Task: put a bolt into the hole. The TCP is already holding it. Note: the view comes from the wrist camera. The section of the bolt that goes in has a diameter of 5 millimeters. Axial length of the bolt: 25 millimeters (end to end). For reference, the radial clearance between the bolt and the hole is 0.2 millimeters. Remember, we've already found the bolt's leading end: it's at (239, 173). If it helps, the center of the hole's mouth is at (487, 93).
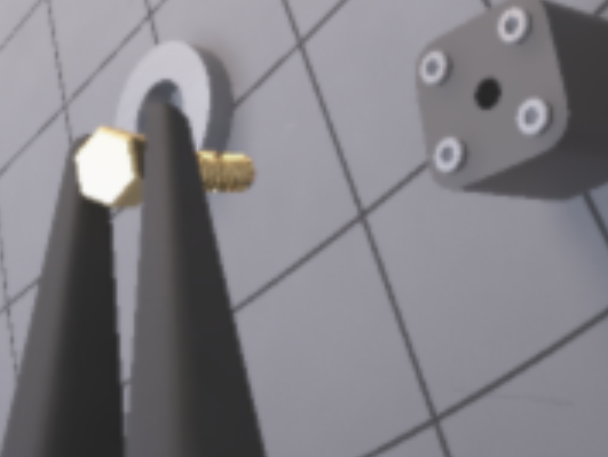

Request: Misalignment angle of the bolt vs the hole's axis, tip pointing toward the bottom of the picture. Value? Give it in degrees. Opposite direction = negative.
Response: -3
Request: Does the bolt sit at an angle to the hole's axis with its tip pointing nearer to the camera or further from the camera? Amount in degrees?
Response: Further, 18°
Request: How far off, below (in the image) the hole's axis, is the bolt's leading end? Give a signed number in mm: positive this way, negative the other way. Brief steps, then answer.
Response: Tip at (239, 173), hole at (487, 93)
Gap along the axis ≈ 49.4 mm
Pushed straight in, it lands at (492, 207)
Its miss has a component of 112.0 px toward the bottom of the picture
Scale that way ≈ 6.46 px/mm
Offset = 112.0 / 6.46 = 17.3 mm
So: 17.3
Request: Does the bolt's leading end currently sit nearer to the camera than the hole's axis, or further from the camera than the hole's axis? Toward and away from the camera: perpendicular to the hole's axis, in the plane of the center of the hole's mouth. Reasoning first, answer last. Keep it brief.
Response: Tip at (239, 173), hole at (487, 93)
Gap along the axis ≈ 49.4 mm
Pushed straight in, it lands at (492, 207)
Its miss has a component of 28.8 px nearer to the camera
Scale that way ≈ 4.98 px/mm
Offset = 28.8 / 4.98 = 5.8 mm
So: Nearer
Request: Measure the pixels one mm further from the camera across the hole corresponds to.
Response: 4.9
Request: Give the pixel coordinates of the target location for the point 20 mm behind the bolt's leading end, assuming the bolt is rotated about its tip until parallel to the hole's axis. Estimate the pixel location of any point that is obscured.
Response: (100, 147)
